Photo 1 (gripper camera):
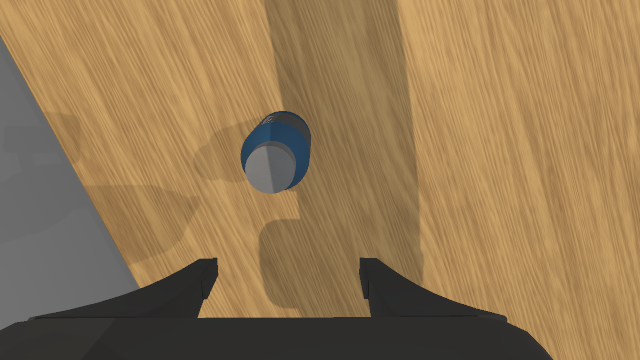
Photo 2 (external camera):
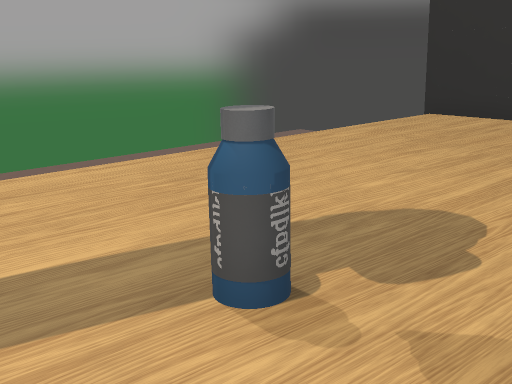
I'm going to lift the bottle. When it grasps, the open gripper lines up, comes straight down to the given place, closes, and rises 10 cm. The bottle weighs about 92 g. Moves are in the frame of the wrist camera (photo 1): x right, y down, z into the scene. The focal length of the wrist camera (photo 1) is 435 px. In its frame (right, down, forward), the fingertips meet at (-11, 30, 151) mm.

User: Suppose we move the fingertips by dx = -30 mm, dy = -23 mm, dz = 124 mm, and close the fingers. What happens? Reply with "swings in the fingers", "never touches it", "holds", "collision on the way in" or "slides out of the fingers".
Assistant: slides out of the fingers

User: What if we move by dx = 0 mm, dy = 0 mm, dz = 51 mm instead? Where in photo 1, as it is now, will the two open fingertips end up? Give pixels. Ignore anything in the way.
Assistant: (243, 244) and (349, 244)
